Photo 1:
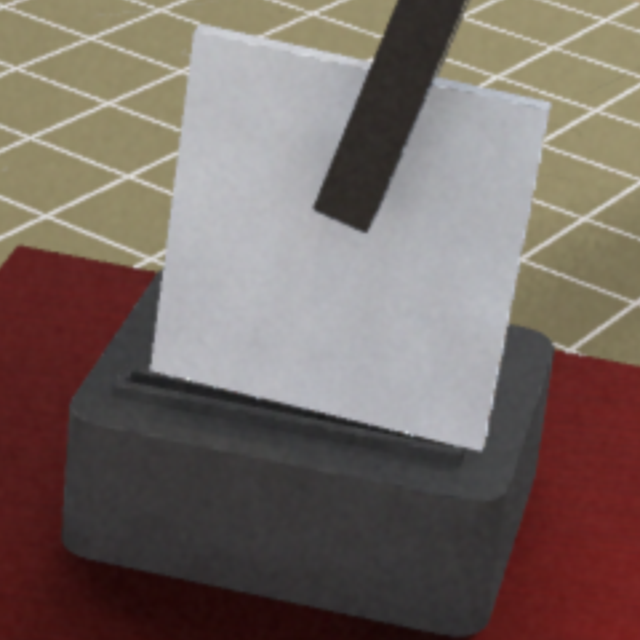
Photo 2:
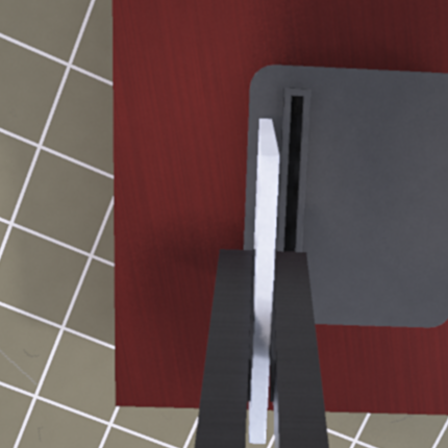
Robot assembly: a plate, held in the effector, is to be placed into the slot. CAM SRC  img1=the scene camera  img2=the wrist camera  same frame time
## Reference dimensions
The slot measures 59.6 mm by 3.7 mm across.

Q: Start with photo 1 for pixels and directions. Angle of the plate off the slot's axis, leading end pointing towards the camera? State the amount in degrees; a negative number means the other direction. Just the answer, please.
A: 0

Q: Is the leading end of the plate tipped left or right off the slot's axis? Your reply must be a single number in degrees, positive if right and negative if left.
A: -3

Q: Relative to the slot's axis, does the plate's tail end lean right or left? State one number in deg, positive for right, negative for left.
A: +3

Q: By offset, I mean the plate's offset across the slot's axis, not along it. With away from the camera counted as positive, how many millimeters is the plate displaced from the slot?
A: -10.1 mm

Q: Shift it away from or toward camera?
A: Away
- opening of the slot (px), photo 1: (290, 408)
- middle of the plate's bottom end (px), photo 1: (316, 406)
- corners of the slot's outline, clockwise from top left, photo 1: (132, 371), (456, 436), (452, 446), (126, 380)
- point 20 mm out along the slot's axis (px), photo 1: (300, 308)
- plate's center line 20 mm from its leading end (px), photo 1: (333, 305)
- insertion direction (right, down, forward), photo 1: [-0.10, 0.90, 0.42]
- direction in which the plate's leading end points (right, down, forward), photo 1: [-0.15, 0.89, 0.43]
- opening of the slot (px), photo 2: (292, 197)
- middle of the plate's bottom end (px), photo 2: (261, 221)
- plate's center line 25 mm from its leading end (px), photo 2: (261, 247)
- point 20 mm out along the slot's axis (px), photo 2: (296, 210)
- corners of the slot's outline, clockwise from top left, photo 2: (291, 95), (303, 96), (293, 292), (281, 291)
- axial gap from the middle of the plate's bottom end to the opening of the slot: 6.6 mm
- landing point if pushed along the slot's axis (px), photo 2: (261, 216)
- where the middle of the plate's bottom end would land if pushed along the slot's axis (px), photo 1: (313, 439)
